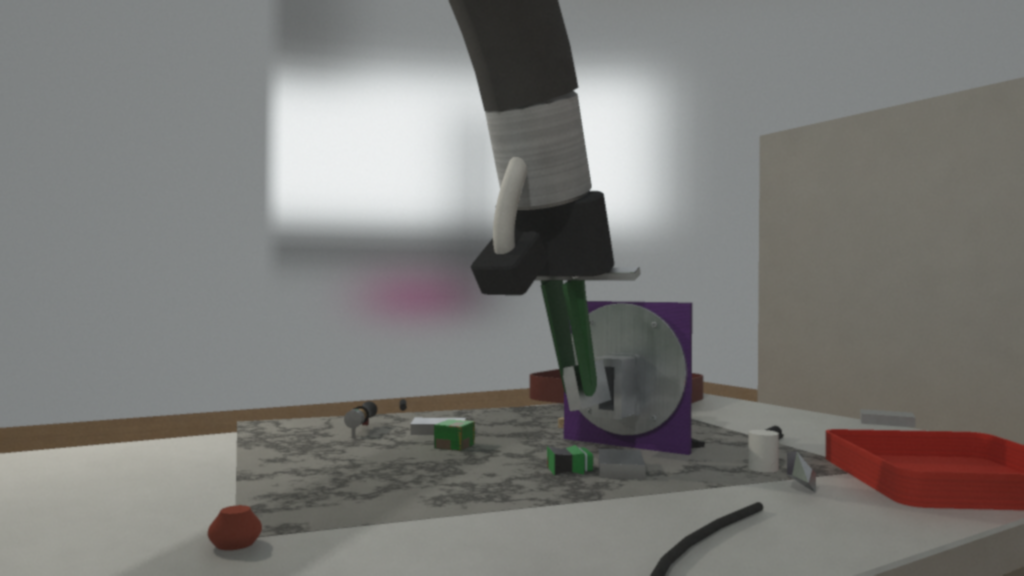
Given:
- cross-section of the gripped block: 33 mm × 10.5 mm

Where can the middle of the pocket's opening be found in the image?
(606, 388)
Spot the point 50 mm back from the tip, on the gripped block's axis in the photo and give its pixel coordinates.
(571, 388)
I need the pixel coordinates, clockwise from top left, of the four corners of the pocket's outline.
(599, 365), (614, 366), (613, 410), (598, 409)
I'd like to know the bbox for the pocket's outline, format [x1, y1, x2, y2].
[598, 365, 614, 410]
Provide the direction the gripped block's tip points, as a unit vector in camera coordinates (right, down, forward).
[0.55, -0.02, 0.83]
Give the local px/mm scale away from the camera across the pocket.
1.1
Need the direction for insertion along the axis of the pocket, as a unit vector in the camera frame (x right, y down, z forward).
[0.52, 0.01, 0.85]
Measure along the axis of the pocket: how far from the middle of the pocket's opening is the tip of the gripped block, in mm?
12 mm
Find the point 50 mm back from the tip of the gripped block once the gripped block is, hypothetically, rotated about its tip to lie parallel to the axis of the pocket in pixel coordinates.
(573, 387)
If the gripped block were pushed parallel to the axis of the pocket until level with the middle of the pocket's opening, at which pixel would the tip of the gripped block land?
(607, 379)
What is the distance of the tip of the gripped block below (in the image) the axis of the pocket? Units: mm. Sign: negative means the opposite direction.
-7
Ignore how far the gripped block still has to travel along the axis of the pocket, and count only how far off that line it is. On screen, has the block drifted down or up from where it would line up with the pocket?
Up
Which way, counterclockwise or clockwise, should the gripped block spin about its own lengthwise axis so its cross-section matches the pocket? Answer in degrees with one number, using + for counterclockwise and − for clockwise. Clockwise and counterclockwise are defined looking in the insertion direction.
-12.8
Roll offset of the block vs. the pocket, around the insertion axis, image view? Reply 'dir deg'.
ccw 12.8
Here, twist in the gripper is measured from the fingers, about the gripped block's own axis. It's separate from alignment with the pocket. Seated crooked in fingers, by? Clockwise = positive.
-12.8°
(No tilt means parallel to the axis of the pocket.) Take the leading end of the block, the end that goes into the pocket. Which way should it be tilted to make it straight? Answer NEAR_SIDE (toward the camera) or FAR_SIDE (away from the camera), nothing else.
FAR_SIDE
